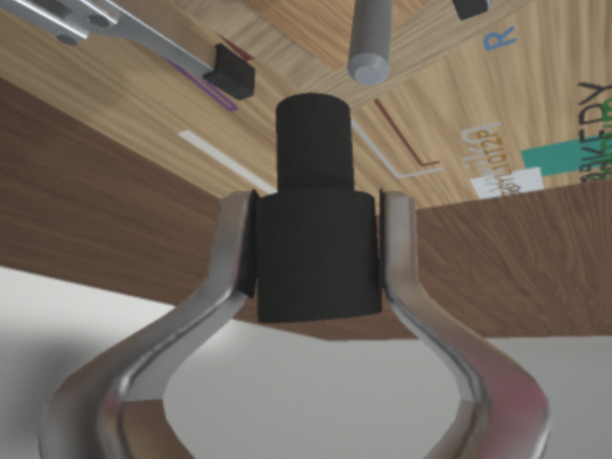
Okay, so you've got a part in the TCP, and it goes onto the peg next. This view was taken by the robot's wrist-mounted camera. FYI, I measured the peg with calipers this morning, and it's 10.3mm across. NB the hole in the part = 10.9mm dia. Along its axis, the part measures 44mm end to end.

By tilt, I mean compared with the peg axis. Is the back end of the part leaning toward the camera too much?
No

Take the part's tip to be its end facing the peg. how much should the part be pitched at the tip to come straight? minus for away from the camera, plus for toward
-13°

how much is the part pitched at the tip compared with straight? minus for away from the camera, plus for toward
+13°

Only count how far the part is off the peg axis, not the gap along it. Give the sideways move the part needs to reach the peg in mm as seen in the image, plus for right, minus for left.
+11 mm

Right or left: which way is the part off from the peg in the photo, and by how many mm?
Left, 11 mm

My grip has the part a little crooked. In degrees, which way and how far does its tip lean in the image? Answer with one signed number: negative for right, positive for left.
9°

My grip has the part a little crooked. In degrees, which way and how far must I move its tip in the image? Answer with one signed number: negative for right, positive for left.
-9°

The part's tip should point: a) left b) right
b

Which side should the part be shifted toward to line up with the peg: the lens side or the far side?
the far side

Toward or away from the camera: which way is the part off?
Toward the camera

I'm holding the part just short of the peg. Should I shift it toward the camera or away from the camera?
I should shift it away from the camera.
